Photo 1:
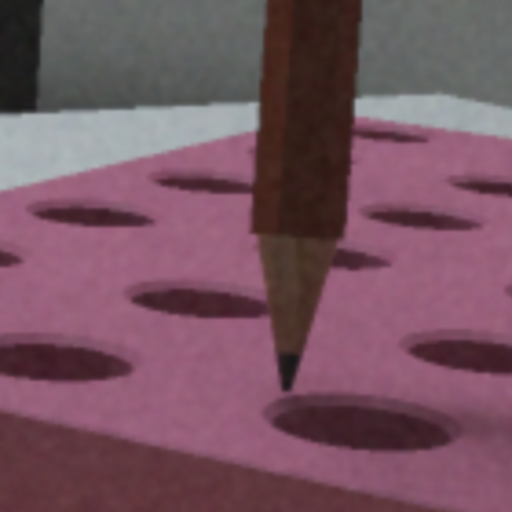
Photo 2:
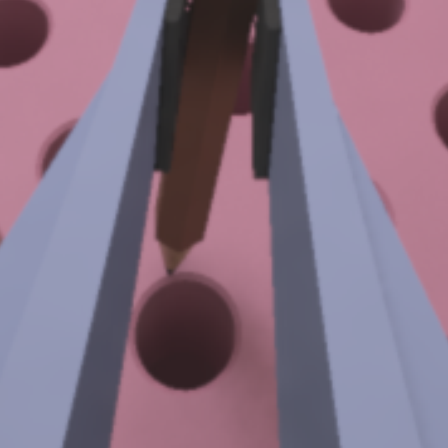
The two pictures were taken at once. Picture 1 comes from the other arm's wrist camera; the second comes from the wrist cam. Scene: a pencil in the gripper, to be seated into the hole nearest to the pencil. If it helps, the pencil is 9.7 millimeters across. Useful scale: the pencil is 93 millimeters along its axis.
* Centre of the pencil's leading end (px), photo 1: (286, 391)
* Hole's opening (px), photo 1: (362, 421)
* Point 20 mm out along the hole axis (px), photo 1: (380, 220)
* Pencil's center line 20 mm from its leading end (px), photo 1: (300, 192)
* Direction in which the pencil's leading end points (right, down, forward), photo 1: [-0.07, 1.00, 0.01]
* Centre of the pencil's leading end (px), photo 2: (169, 273)
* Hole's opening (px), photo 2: (185, 331)
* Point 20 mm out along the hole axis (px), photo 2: (188, 291)
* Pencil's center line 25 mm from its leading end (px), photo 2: (185, 194)
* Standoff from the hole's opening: 0.7 mm
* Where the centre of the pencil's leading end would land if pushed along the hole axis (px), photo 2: (169, 274)
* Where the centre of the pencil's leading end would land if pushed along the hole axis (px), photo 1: (285, 397)
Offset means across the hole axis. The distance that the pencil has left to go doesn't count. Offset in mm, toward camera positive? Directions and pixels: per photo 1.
-6.1 mm
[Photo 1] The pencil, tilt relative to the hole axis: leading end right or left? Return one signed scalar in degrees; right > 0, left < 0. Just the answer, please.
1
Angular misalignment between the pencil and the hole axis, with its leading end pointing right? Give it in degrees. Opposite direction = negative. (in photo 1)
1
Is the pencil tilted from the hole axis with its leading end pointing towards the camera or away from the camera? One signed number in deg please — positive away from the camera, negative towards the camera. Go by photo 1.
-10
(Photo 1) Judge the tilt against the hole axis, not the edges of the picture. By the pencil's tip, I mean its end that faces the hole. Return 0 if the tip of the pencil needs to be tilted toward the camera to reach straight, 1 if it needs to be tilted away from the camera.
1
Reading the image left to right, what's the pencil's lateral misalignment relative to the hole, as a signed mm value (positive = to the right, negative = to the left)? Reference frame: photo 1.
-7.7 mm
